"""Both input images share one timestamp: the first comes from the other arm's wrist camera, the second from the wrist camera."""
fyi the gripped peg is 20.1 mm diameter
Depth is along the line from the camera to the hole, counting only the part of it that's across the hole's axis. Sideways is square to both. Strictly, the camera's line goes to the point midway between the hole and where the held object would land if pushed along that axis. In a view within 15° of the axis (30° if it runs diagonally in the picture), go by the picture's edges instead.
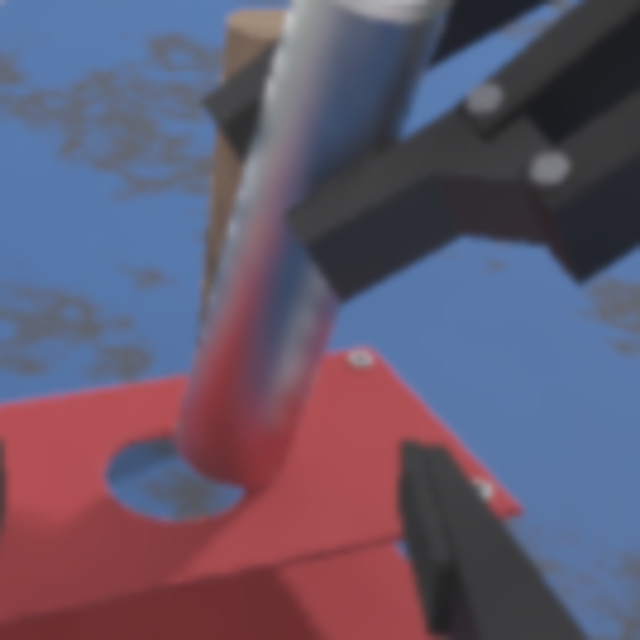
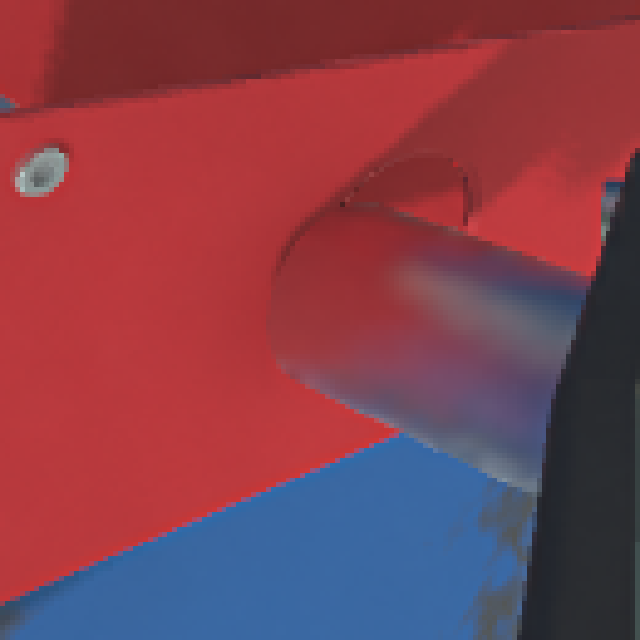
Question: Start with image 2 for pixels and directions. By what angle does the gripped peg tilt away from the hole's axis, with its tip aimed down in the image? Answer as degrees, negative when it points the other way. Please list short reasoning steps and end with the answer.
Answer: Tip at (334, 287)
30 mm back along its center line: (514, 361)
If it were straight, that would be at (506, 432)
The difference has a component of 60.2 px up in the image
At about 10.86 px/mm, that's 60.2 / 10.86 = 5.5 mm
Its rear end leans asin(5.5 / 30) = 11° that way, so its tip points down in the image
Final answer: 11
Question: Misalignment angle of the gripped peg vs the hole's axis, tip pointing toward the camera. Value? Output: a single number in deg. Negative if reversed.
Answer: -10
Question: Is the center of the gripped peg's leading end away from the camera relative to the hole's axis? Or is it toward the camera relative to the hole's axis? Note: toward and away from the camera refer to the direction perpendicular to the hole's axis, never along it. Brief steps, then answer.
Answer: Image 2: tip at (334, 287), hole at (394, 251)
Image 1: tip at (229, 449), hole at (174, 471)
Let g be the gap along the axis, d the offset away from image 2's camera, and s the offset downward in image 2
s ≈ 7.0 mm
In image 2 it looks -2.9 mm out along the axis: 0.79 g + 0.62 d - 0.01 s = -2.9
In image 1 it looks 9.0 mm across the axis (right is positive): -0.97 d + 0.25 s = 9.0
Solving: g = 2.3 mm, d = -7.5 mm
Final answer: Toward
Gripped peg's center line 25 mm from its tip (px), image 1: (260, 349)
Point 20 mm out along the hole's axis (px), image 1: (183, 373)
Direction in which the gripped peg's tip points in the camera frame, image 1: [-0.19, 0.75, 0.63]
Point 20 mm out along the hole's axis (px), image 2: (503, 336)
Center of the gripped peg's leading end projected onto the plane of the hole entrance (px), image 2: (322, 278)
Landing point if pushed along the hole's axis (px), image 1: (228, 459)
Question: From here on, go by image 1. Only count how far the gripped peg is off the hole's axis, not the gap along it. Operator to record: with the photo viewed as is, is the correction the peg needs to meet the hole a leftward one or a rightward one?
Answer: Leftward
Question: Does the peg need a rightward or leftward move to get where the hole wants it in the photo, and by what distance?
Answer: Leftward, 8.9 mm
